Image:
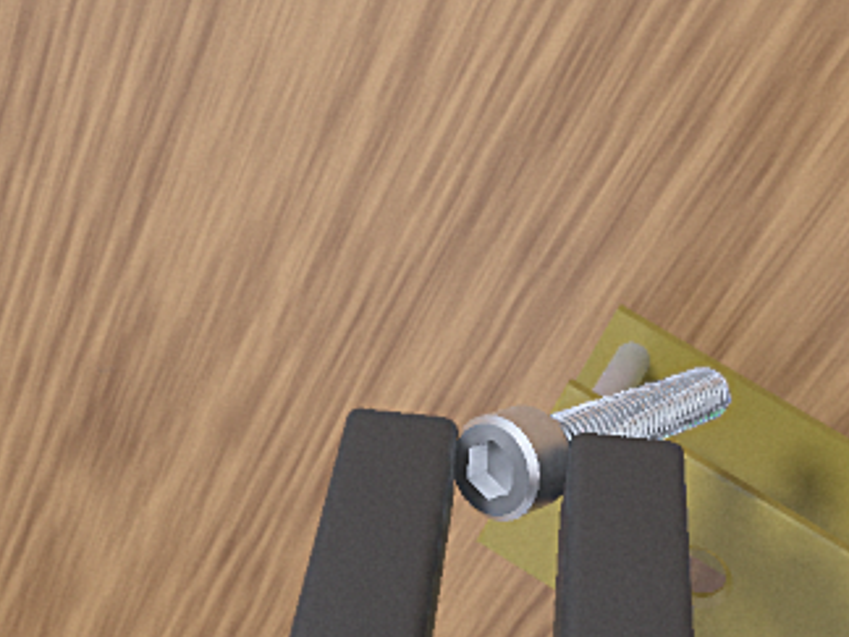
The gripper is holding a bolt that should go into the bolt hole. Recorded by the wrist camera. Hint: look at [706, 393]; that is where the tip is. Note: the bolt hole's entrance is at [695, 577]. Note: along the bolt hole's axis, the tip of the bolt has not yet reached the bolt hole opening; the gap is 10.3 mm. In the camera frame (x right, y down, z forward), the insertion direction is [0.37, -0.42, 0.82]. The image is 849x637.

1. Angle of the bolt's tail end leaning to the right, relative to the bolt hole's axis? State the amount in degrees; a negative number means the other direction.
-20

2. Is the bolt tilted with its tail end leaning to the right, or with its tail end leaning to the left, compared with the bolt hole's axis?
left

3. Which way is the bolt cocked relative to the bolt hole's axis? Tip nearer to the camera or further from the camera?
further

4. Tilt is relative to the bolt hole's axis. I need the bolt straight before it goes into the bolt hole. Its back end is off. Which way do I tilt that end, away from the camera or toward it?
Away from the camera.

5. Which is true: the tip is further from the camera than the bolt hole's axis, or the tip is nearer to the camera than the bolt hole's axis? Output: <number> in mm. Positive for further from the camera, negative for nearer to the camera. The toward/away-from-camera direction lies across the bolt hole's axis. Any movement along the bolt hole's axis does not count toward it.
-31.8

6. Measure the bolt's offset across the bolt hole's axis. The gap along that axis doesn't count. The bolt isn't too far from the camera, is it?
No, it isn't.

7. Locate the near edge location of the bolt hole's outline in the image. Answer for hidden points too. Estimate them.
[704, 555]

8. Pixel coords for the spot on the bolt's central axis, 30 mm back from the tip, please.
[555, 446]

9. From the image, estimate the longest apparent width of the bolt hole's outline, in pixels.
60 px

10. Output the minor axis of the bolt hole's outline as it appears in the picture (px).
46 px

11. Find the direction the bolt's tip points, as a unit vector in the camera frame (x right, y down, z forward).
[0.62, -0.14, 0.77]

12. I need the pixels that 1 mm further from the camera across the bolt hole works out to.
6.2

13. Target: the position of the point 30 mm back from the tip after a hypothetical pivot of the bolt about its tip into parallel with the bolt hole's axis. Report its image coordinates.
[639, 541]

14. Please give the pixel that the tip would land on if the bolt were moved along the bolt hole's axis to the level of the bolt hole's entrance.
[724, 353]
